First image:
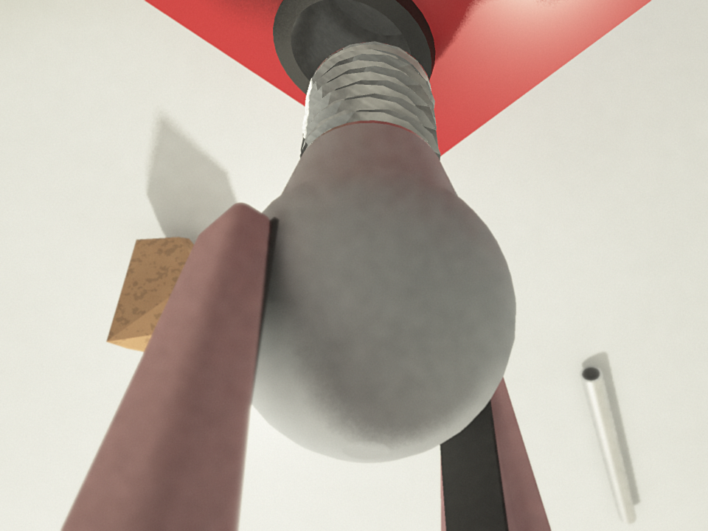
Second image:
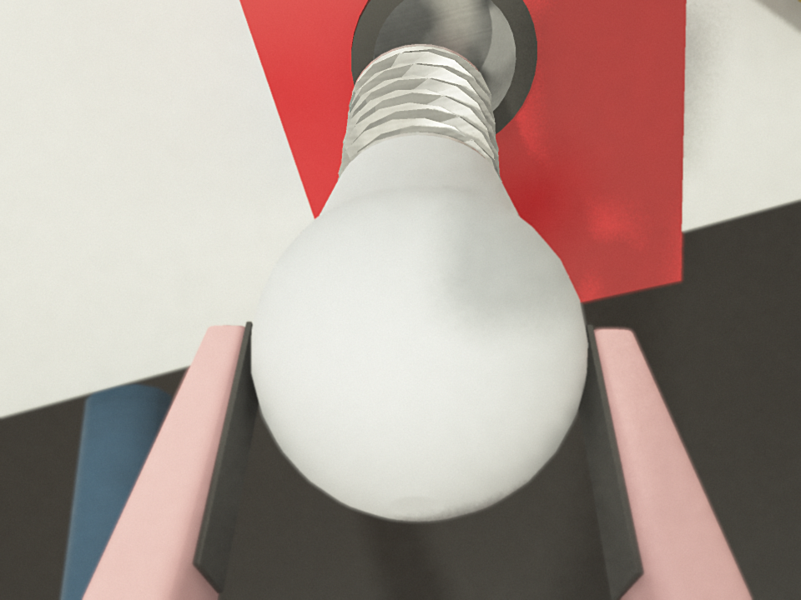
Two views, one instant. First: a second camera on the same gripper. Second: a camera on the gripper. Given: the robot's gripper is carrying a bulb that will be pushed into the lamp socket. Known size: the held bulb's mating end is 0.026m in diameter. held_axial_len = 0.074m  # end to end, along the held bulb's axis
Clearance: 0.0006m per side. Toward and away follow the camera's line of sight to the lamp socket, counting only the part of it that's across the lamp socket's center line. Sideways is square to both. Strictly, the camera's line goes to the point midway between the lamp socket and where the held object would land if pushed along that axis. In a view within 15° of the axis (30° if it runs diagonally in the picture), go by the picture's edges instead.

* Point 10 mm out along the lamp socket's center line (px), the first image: [336, 88]
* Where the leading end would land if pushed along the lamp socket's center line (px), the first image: [383, 64]
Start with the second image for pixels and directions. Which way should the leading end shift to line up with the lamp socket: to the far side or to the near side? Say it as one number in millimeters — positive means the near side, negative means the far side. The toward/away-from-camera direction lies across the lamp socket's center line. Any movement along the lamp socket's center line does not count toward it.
2.7
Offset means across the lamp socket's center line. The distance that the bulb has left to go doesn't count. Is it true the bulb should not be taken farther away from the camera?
Yes
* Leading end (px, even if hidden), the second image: [420, 107]
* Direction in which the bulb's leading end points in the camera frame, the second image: [0.02, -0.77, 0.63]
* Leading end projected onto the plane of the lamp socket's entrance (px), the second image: [416, 91]
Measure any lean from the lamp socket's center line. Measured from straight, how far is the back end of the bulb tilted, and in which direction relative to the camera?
15°, away from the camera
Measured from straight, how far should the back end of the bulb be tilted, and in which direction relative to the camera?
15°, toward the camera
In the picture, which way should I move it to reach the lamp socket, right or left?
right
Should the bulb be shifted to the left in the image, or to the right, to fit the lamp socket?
It should be shifted to the right.
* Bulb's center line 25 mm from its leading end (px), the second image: [419, 200]
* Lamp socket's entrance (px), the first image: [350, 57]
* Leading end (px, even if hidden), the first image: [370, 97]
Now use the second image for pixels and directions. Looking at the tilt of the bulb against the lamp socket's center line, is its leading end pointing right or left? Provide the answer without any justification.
Right
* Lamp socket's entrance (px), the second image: [444, 64]
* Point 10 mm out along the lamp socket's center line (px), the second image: [450, 77]
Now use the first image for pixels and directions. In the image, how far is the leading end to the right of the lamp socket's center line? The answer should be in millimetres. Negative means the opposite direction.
7.0
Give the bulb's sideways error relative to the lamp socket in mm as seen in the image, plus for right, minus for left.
+7.0 mm
